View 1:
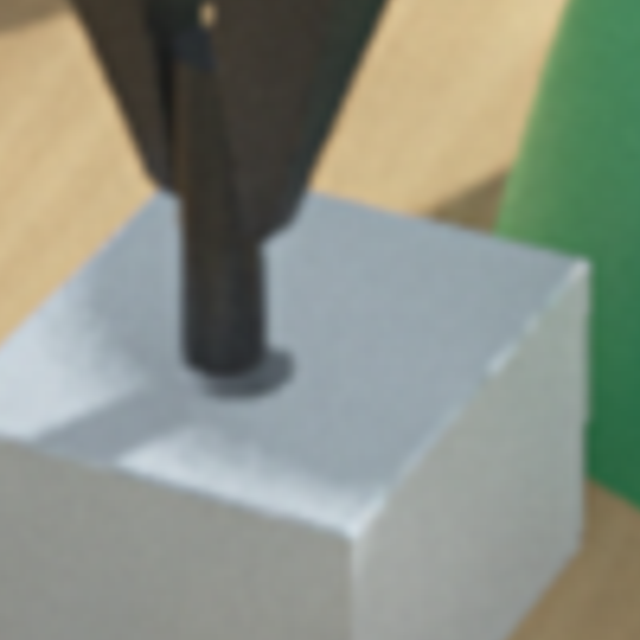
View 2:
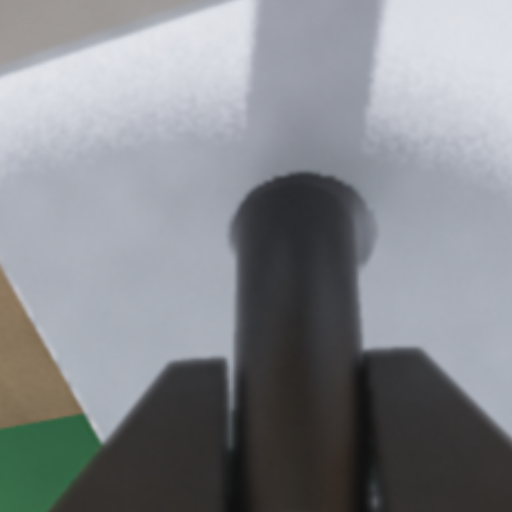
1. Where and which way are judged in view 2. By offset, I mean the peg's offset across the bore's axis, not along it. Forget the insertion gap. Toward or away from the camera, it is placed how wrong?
Too much toward the camera
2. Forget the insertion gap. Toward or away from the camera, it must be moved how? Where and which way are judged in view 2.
Away from the camera
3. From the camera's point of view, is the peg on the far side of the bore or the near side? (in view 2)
The near side
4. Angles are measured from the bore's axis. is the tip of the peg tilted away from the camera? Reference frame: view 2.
yes
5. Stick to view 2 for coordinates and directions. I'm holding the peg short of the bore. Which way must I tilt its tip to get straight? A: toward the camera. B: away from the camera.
A
